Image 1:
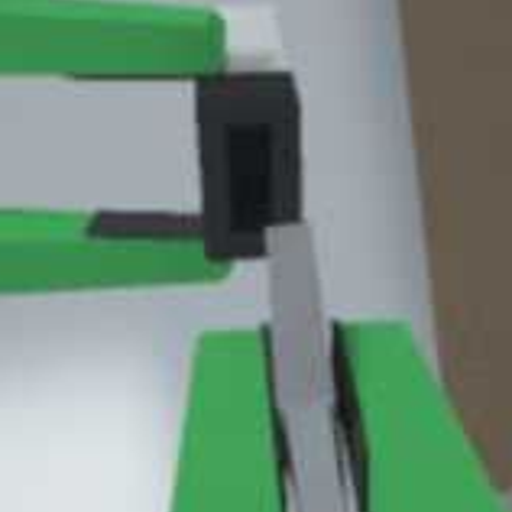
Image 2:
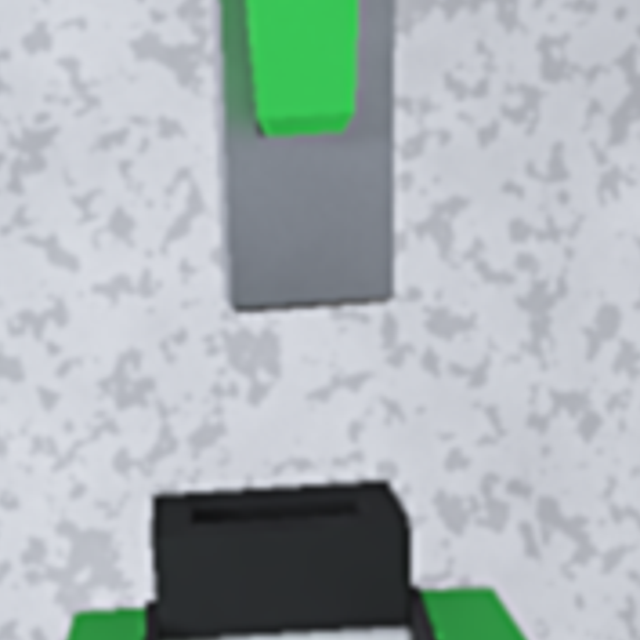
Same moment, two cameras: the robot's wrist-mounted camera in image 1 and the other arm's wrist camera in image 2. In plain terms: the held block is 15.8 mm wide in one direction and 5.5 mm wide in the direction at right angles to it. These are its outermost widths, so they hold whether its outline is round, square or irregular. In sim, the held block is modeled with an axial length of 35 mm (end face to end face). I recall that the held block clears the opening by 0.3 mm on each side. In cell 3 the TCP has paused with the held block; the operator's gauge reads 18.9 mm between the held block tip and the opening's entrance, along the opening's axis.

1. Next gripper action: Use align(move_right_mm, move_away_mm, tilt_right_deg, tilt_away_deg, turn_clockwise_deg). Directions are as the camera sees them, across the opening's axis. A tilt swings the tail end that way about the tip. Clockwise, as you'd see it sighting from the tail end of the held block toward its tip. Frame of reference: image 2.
align(-3.9, -4.8, -1, 2, 6)
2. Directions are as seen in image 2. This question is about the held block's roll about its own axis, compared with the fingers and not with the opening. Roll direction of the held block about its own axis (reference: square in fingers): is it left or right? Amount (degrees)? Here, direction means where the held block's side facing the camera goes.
6.0 deg right
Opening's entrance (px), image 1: (251, 182)
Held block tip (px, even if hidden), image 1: (296, 277)
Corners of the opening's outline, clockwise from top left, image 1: (225, 128), (271, 125), (275, 234), (232, 236)
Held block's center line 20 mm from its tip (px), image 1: (306, 375)
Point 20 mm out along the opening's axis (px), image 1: (259, 254)
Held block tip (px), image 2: (306, 304)
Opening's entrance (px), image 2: (275, 507)
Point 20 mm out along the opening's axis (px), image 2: (266, 302)
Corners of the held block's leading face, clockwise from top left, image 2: (230, 306), (374, 296), (385, 303), (236, 313)
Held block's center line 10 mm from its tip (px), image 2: (305, 199)
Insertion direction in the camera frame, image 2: [0.06, 0.96, 0.27]
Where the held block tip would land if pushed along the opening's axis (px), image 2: (313, 491)
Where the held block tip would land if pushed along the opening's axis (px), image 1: (284, 208)
